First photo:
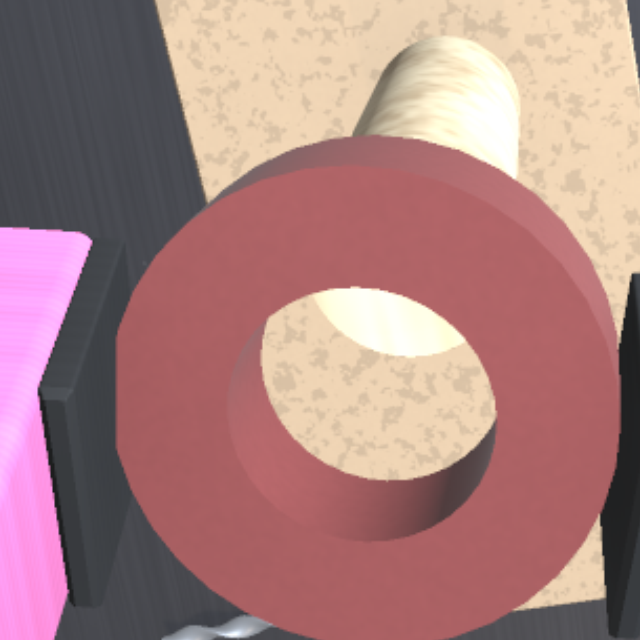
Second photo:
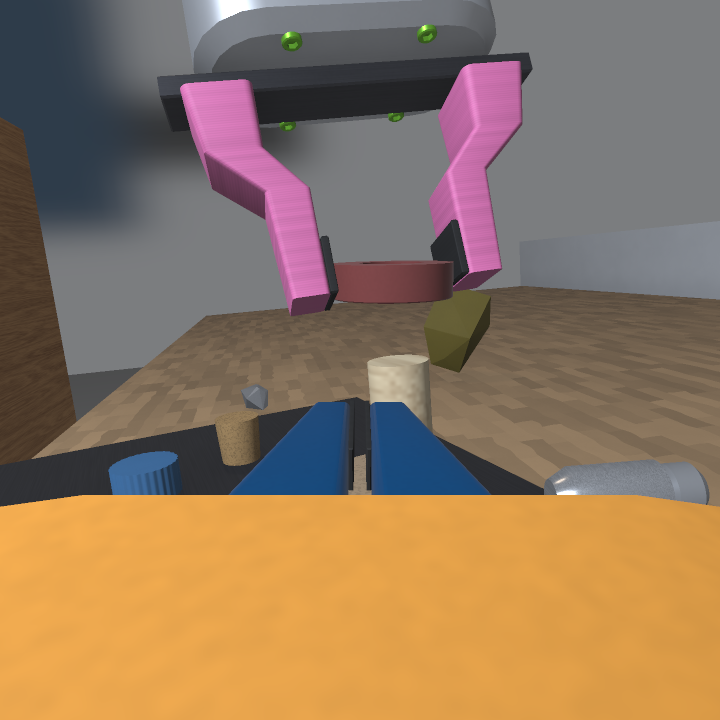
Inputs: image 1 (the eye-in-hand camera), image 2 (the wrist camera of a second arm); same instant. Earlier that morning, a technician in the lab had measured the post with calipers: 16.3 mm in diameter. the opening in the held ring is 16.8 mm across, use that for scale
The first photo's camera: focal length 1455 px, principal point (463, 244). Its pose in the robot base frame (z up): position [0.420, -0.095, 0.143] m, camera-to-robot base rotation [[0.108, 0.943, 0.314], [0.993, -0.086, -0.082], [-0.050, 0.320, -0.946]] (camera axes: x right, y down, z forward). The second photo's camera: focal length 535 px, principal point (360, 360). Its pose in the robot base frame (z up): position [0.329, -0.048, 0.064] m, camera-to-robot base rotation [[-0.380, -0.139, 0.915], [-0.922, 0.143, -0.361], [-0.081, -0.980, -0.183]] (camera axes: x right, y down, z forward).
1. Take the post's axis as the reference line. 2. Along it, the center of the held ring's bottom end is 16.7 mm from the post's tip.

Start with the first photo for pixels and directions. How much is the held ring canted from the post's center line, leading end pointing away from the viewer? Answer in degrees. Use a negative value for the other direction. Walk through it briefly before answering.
If it were straight, the held ring would be seen about 24° from end-on
It's seen about 23° from end-on
Its tail end leans 24 - 23 = 1° toward the viewer, so its leading end points away from the viewer
Answer: 1
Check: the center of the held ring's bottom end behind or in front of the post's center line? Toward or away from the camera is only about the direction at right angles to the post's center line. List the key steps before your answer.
The first photo: leading end at (383, 366), post at (407, 259)
The second photo: leading end at (391, 297), post at (397, 360)
Let g be the gap along the axis, d the offset away from the first photo's camera, and s the offset to the right in the first photo
s ≈ 0.2 mm
In the first photo it looks 7.3 mm out along the axis: 0.34 g + 0.94 d = 7.3
In the second photo it looks 16.7 mm out along the axis: 0.98 g + 0.19 d - 0.02 s = 16.7
Solving: g = 16.7 mm, d = 1.7 mm
Answer: behind
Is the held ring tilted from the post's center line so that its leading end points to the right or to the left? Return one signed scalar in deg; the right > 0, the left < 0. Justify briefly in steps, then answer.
Leading end at (383, 366)
10 mm back along its center line: (357, 424)
If it were straight, that would be at (366, 432)
The difference has a component of 10.2 px to the left
At about 16.48 px/mm, that's 10.2 / 16.48 = 0.6 mm
Its tail end leans asin(0.6 / 10) = 3° that way, so its leading end points to the right
Answer: 3
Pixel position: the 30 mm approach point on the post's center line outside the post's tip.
(363, 430)
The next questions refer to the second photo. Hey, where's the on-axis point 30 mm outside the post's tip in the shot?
(389, 245)
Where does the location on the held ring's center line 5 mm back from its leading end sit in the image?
(391, 278)
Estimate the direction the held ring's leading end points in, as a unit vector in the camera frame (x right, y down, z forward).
[0.02, 0.98, 0.21]
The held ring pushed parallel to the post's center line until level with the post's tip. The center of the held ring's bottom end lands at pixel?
(396, 359)
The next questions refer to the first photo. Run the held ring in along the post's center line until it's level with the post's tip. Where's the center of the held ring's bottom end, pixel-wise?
(405, 280)
